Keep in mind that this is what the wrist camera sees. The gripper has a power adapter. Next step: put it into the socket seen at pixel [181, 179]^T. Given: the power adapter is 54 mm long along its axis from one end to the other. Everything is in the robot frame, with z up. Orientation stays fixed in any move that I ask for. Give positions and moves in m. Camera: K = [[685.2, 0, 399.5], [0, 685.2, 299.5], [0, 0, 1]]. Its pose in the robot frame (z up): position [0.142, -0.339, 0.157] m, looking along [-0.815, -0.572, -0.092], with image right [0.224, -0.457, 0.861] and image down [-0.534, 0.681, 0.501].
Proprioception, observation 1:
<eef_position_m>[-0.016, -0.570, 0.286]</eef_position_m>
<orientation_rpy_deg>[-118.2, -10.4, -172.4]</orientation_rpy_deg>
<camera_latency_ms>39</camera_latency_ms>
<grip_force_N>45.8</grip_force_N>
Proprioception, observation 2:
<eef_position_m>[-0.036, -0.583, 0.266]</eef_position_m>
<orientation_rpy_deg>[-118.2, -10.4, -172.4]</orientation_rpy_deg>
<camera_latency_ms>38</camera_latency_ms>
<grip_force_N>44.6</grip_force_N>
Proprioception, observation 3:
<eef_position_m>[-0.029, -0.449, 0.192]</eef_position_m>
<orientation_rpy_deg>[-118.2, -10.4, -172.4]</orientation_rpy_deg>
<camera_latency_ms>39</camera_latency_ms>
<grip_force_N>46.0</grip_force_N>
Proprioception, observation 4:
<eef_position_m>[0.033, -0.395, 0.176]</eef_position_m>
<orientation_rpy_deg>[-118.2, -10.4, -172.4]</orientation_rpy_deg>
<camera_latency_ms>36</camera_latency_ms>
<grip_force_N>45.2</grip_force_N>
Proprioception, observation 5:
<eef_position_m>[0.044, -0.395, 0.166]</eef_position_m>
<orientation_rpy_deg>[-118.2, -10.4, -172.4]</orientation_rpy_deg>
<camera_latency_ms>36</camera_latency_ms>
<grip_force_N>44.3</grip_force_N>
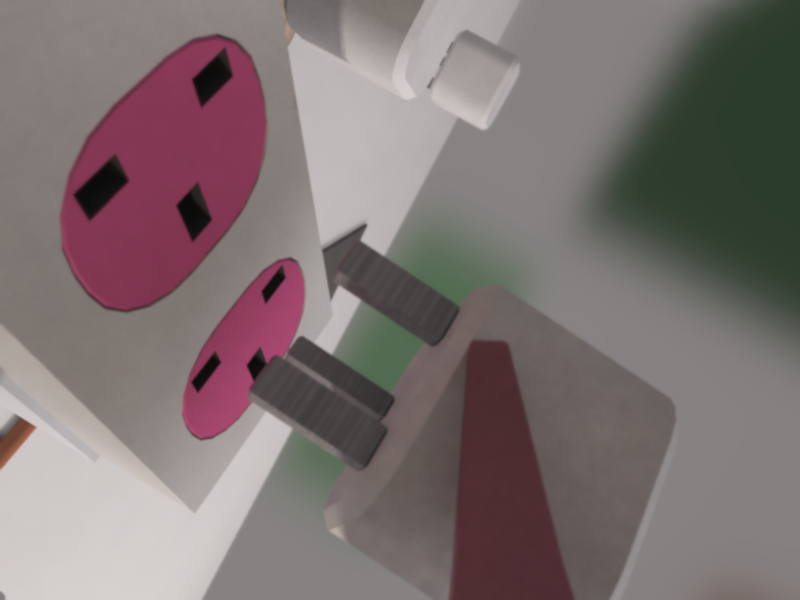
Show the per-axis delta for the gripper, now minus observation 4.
[0.011, 0.000, -0.010]
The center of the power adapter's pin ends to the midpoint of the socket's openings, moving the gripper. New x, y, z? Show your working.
Now at [0.044, -0.395, 0.166]
Move by [0.018, -0.002, -0.023]
x: 0.044 + 0.018 = 0.062
y: -0.395 - 0.002 = -0.397
z: 0.166 - 0.023 = 0.143
So: [0.062, -0.397, 0.143]
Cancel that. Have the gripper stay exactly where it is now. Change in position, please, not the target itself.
[0.000, 0.000, 0.000]
